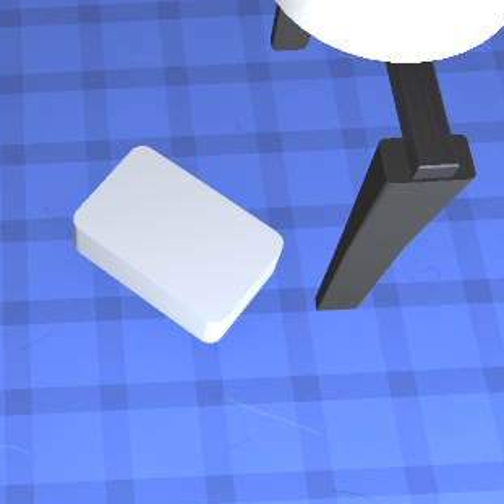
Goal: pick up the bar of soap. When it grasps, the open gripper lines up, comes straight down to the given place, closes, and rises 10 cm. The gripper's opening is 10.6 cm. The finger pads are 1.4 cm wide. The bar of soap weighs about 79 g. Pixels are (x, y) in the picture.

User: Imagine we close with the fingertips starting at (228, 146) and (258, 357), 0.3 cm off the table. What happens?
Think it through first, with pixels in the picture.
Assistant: Way in: clear.
The fingers overlap it by 2.0 cm from their tips.
They meet a corner or a slope.
That's too steep for friction to hold.
Answer: It slips out as the fingers close.
